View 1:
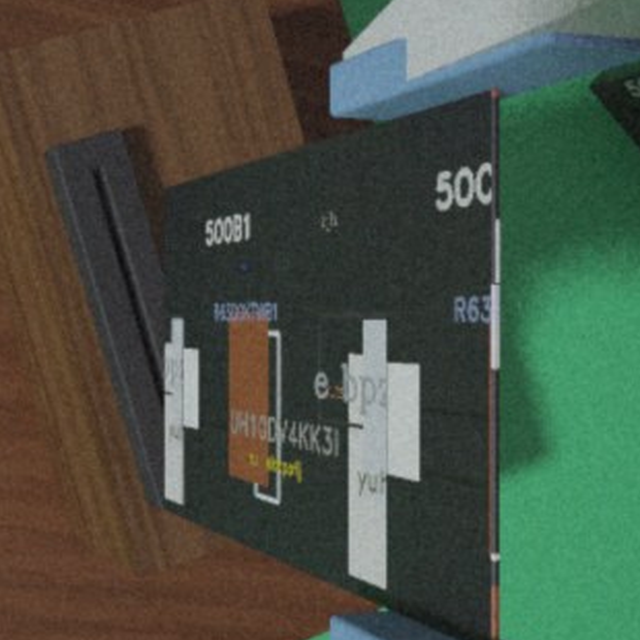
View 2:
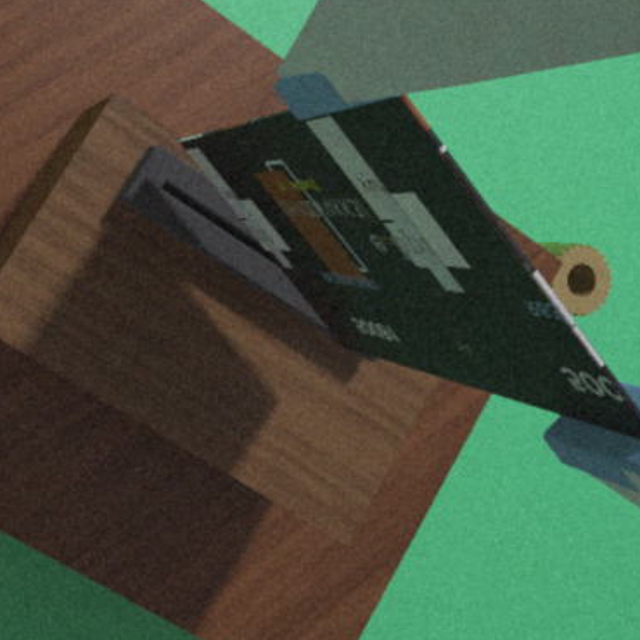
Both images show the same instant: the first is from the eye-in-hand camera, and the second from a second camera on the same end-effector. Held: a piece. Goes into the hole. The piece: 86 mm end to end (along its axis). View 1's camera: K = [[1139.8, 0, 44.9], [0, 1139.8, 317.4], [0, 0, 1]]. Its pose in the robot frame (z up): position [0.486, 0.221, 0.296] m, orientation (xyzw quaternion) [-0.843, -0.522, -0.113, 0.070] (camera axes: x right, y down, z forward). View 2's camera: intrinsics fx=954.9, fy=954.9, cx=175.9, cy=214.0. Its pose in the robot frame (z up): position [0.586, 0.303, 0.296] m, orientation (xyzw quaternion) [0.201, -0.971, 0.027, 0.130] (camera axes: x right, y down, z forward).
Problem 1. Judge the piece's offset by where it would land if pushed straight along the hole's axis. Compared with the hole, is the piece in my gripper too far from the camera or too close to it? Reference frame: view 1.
It's too far from the camera.
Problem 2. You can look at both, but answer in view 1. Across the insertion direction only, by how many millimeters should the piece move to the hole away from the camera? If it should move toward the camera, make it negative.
-1.8 mm
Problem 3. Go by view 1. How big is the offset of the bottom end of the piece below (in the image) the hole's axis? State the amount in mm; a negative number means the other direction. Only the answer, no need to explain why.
4.7
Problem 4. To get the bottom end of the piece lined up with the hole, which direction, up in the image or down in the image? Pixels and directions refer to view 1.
up
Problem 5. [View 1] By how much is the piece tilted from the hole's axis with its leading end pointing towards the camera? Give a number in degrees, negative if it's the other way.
0
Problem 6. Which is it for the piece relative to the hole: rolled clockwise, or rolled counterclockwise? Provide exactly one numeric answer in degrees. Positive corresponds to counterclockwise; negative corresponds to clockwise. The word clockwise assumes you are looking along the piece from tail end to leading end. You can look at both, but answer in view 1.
-17
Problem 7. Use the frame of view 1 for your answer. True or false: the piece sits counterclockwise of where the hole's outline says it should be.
False.
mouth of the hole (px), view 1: [142, 320]
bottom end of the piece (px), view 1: [166, 348]
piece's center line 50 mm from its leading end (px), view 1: [312, 359]
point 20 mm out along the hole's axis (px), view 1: [186, 320]
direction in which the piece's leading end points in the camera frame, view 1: [-0.26, 0.00, 0.96]
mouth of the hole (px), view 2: [270, 256]
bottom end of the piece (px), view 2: [264, 245]
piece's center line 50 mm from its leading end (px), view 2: [382, 256]
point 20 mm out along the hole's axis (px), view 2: [309, 261]
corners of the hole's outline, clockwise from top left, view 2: [169, 184], [370, 318], [366, 324], [165, 191]
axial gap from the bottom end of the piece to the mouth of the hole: 7.6 mm
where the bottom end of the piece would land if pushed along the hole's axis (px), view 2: [251, 244]
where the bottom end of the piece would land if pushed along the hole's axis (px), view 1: [150, 347]
